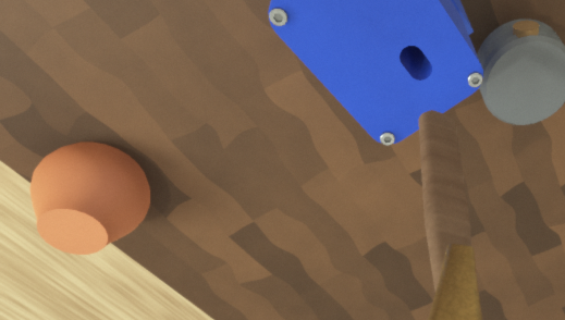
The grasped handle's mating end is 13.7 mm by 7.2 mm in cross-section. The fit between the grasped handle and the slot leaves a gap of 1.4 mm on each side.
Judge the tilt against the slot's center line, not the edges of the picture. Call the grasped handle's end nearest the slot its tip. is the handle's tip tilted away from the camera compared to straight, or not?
no

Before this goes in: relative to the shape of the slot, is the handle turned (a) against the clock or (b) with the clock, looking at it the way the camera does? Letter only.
a

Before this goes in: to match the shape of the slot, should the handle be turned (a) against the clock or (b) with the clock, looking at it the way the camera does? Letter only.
b

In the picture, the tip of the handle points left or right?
right

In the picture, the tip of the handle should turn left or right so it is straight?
left

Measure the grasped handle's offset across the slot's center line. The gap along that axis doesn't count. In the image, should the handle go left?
Yes

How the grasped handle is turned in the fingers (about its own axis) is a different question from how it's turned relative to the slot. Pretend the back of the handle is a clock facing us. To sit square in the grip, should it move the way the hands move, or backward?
It should move backward, 15°.

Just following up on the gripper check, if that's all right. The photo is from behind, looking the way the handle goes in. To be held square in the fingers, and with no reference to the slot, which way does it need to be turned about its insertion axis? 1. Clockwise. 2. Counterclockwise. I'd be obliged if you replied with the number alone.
2

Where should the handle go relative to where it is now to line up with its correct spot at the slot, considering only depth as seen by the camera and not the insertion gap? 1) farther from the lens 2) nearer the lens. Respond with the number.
1

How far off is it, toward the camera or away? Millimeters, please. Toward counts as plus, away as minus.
+1.9 mm
